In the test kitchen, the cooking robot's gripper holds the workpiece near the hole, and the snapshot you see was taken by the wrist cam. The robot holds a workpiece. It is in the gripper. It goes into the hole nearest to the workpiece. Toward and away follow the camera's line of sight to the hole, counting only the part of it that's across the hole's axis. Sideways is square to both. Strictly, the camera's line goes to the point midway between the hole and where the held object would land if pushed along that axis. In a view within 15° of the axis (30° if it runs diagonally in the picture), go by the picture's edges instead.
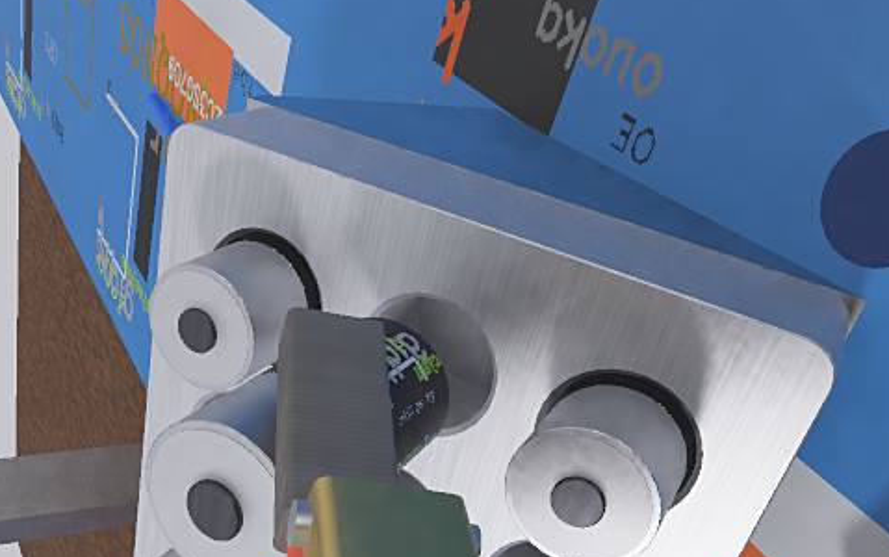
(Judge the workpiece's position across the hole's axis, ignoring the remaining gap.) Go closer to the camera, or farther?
Farther.
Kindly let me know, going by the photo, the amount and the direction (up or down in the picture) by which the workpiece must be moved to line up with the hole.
Down, 1.8 mm
